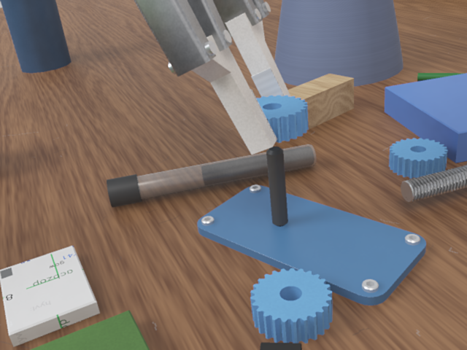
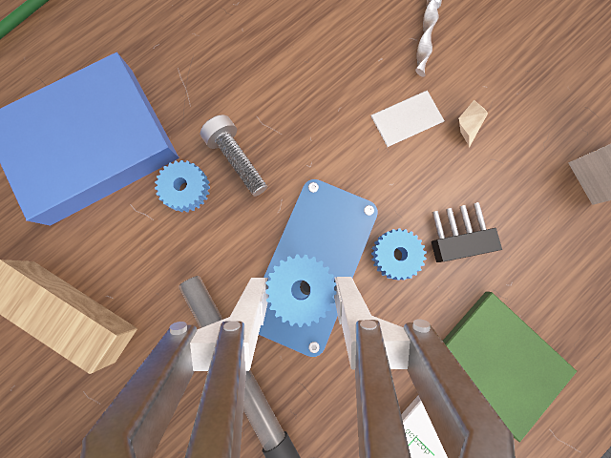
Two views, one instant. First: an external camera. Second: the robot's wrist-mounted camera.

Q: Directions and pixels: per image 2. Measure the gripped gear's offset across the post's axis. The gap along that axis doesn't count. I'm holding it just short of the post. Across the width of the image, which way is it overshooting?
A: To the left.
